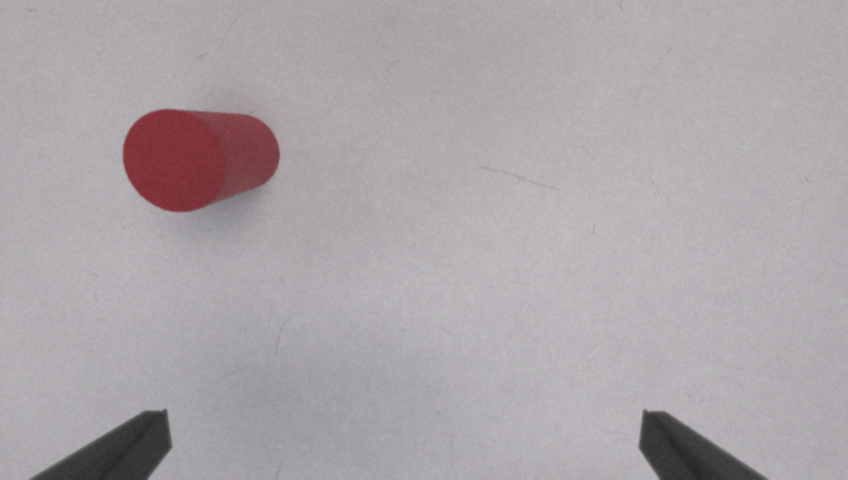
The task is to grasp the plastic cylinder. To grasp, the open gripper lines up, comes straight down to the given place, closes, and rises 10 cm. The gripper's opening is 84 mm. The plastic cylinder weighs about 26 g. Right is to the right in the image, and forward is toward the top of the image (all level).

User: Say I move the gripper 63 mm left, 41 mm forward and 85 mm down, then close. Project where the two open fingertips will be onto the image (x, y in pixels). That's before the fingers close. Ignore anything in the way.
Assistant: [95, 159] and [348, 160]

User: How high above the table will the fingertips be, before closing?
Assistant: 19 mm

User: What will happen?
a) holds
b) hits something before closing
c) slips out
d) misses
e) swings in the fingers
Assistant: a

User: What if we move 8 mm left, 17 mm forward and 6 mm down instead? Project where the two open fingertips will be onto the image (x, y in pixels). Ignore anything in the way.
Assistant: [130, 327] and [592, 328]

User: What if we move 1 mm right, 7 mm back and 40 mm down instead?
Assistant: [256, 356] and [572, 357]

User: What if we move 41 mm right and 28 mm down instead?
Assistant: [407, 354] and [762, 355]

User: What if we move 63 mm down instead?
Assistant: [276, 300] and [548, 301]

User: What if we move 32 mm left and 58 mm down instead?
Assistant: [164, 307] and [446, 307]

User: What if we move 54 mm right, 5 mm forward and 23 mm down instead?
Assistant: [464, 344] and [838, 344]
